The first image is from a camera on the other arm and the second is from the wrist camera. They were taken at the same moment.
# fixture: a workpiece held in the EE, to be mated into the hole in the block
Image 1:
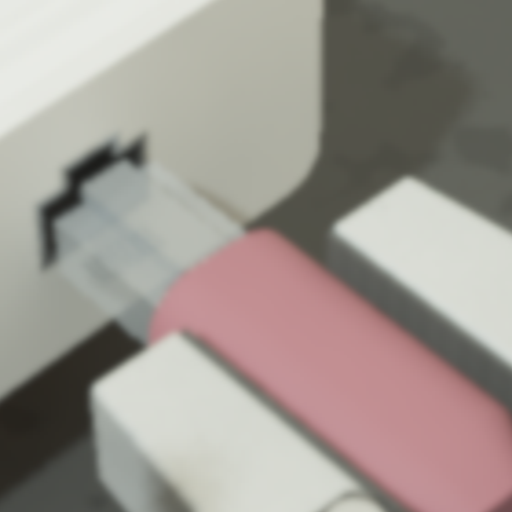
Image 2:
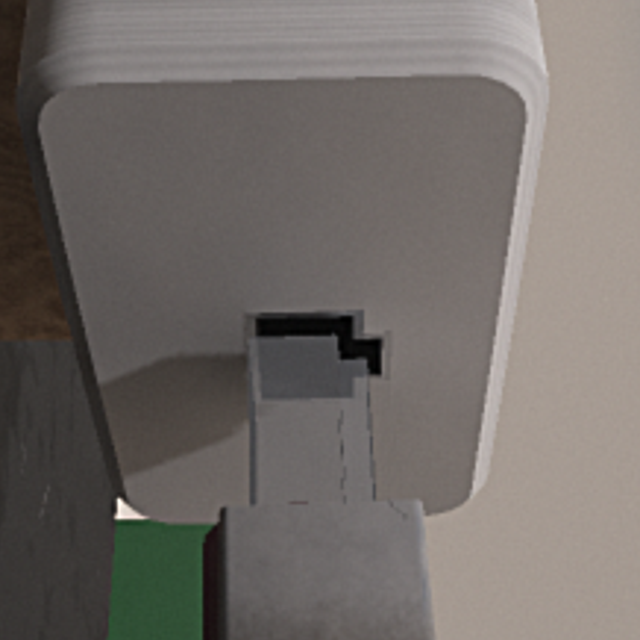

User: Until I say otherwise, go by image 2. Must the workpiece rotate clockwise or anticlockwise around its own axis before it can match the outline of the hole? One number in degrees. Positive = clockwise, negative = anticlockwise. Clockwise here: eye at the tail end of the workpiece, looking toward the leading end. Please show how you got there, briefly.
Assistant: Across its leading end, its midline runs from (237, 378) to (352, 375)
Matched to the hole, that would run from (237, 378) to (352, 375)
So it's rolled about 0°
=> 0
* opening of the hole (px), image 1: (93, 201)
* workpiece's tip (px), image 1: (105, 216)
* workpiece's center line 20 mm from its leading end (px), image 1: (252, 334)
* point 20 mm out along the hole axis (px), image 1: (247, 313)
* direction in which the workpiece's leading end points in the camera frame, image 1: [-0.63, -0.55, 0.55]
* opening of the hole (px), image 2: (305, 359)
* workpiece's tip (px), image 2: (295, 377)
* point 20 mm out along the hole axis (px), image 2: (315, 598)
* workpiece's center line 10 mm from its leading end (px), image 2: (298, 490)
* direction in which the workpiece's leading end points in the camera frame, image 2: [-0.07, -0.67, 0.74]
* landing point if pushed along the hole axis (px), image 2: (294, 359)
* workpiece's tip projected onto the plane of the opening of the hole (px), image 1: (94, 207)
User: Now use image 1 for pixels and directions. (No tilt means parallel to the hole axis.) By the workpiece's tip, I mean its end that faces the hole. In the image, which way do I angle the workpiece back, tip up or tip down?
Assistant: Tip down
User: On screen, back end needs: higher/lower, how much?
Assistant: Higher, 2°
